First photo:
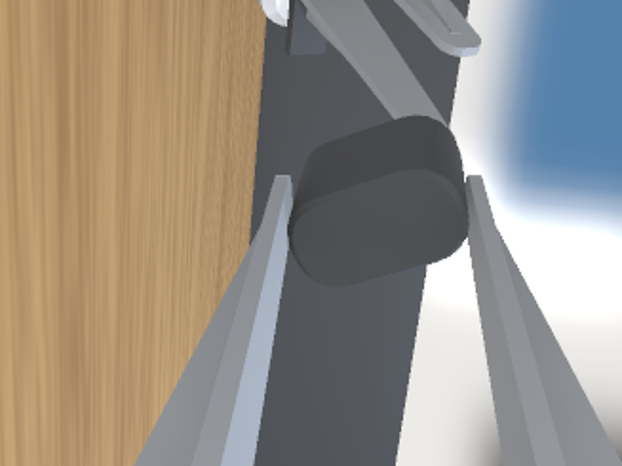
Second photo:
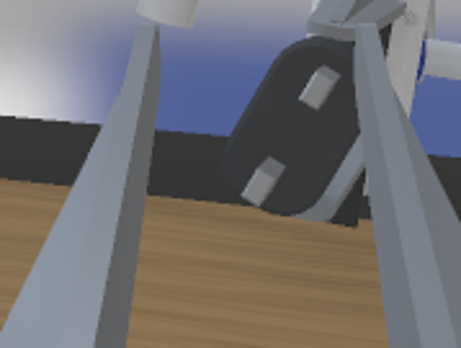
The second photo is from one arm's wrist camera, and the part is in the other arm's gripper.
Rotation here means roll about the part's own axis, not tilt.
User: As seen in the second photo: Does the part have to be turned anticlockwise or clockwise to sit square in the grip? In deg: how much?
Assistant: 21° anticlockwise
